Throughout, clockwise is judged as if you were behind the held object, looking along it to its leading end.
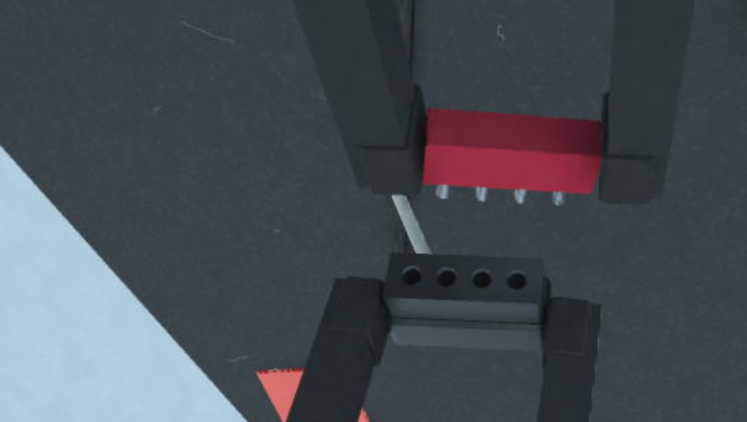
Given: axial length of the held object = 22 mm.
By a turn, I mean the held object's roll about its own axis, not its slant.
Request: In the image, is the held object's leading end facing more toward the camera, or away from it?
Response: away
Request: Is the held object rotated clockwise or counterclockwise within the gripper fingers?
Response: counterclockwise
